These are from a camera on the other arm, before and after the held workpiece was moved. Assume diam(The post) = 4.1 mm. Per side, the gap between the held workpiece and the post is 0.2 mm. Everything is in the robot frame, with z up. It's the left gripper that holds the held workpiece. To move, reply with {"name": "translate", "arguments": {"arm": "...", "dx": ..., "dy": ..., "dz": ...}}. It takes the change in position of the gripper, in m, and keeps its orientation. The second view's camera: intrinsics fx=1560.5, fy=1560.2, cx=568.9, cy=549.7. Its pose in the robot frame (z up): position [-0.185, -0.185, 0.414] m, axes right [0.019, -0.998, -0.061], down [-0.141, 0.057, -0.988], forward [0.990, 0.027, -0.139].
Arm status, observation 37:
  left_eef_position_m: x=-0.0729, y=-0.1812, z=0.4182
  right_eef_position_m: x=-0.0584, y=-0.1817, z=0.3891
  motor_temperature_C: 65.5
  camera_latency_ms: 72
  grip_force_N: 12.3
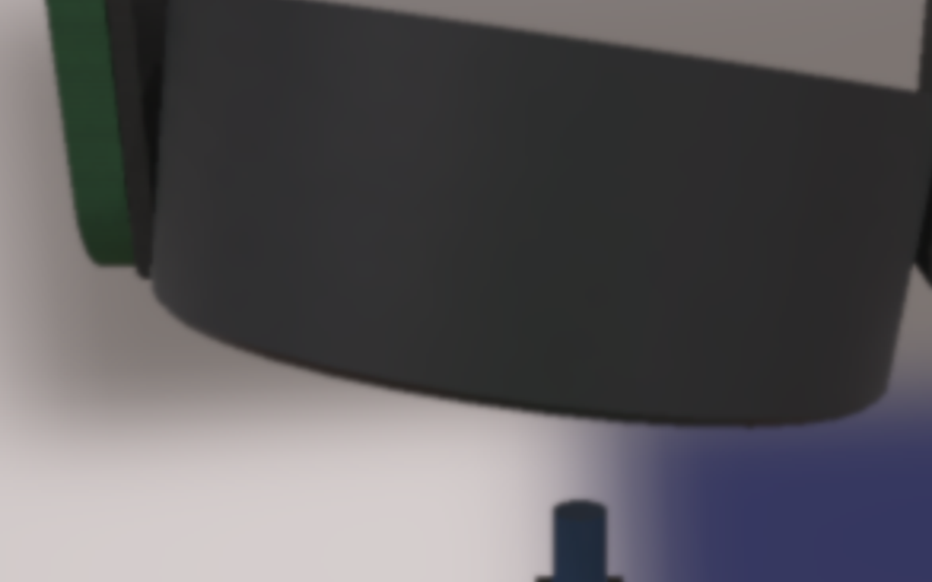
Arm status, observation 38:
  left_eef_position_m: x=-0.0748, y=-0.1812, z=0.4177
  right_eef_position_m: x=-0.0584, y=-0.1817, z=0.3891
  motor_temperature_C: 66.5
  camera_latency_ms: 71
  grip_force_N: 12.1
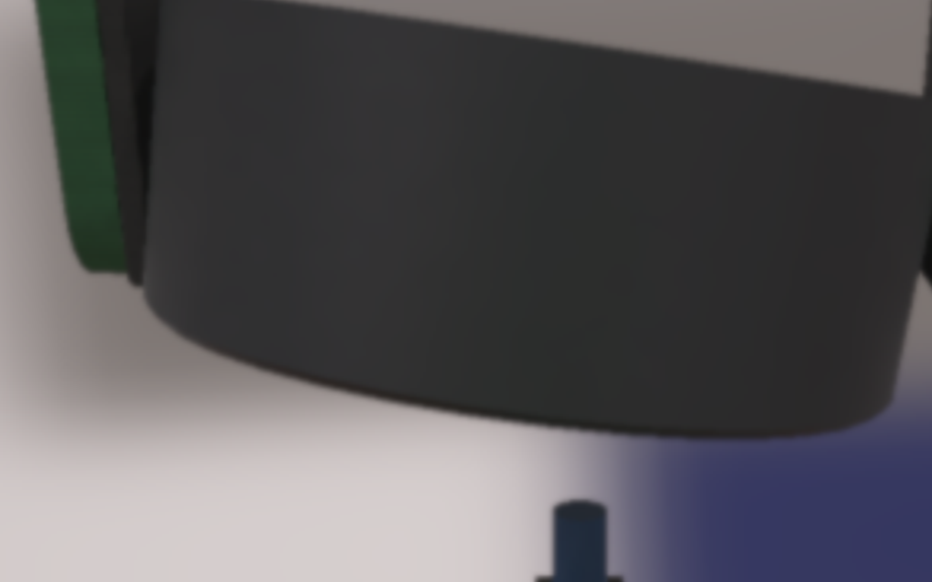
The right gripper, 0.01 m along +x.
{"name": "translate", "arguments": {"arm": "right", "dx": 0.0100, "dy": 0.0000, "dz": 0.0000}}

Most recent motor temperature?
66.5 C
